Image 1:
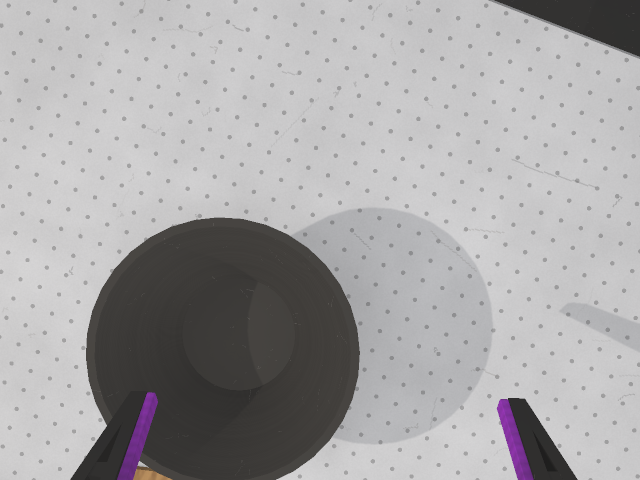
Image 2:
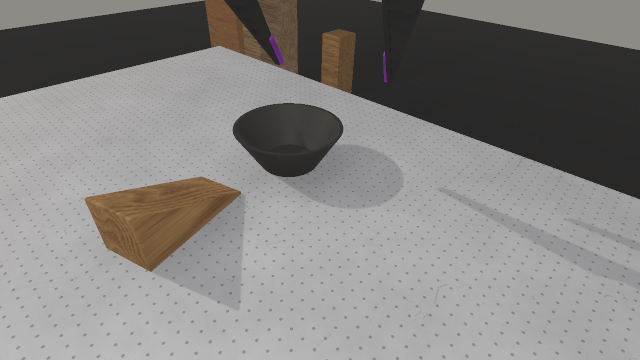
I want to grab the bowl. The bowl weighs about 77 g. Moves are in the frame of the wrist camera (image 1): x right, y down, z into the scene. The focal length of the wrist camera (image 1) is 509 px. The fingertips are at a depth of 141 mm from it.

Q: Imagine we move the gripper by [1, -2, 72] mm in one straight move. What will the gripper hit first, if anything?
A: Nothing
